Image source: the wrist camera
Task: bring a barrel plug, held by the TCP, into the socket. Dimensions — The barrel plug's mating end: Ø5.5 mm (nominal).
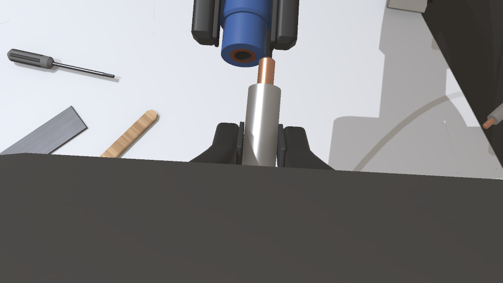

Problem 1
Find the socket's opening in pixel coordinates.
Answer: [243, 55]
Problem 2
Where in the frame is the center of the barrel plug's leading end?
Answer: [267, 59]
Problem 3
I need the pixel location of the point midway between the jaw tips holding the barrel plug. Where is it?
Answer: [260, 136]
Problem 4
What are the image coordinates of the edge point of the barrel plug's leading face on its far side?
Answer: [267, 61]
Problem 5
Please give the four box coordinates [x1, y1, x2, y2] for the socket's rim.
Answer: [234, 51, 251, 60]
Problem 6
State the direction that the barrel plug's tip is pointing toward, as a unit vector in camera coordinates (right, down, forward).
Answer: [0.09, -0.96, 0.25]
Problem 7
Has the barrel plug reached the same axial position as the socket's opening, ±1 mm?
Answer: yes
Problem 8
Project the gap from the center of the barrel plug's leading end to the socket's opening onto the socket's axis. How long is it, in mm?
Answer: 0 mm
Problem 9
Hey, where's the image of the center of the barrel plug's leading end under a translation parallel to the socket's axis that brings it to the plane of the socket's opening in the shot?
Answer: [267, 58]
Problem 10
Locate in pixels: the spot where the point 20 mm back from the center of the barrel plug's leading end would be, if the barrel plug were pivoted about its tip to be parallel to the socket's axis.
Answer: [264, 113]
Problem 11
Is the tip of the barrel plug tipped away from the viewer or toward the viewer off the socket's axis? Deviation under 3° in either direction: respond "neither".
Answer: toward
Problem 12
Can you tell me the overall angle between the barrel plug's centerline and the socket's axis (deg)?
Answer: 6
